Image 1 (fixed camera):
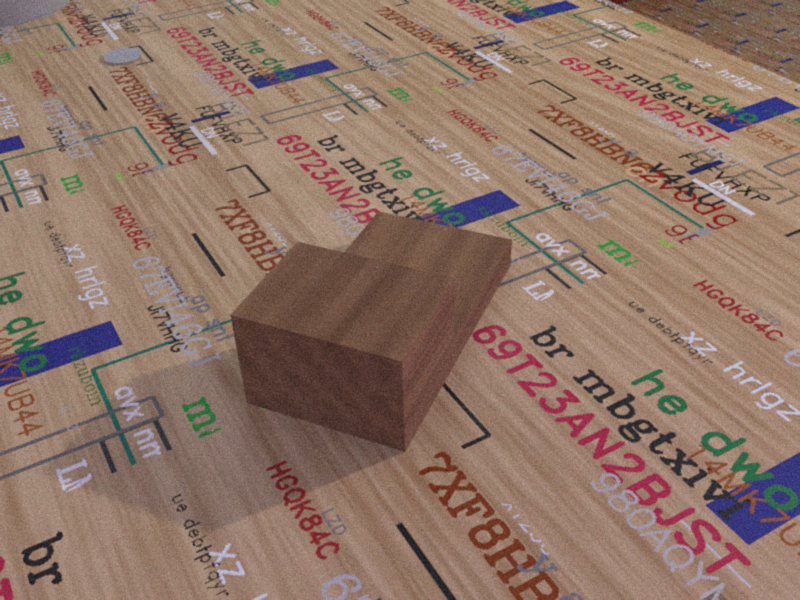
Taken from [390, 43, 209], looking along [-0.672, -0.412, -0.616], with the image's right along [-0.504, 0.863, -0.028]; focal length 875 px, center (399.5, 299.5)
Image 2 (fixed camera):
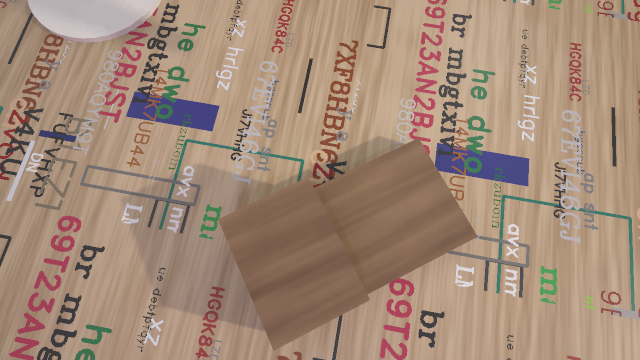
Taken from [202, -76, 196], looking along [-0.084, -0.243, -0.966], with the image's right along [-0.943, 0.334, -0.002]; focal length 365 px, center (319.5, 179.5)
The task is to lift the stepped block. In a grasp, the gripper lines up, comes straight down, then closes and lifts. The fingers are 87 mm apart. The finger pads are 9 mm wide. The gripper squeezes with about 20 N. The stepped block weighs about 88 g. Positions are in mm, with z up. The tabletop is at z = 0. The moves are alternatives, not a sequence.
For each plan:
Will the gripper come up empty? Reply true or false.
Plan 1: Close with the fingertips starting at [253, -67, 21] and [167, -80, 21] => false
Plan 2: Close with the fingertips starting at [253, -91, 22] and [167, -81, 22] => false
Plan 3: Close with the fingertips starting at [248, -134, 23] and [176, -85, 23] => true
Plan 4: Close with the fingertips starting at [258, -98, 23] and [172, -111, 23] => false
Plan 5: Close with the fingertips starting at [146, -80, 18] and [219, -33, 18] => true
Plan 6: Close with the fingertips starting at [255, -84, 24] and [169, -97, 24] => false
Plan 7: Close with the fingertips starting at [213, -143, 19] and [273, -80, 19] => true
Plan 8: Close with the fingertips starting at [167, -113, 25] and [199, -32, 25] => true
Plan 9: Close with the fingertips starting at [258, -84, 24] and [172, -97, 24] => false
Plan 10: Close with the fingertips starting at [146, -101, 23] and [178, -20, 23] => true
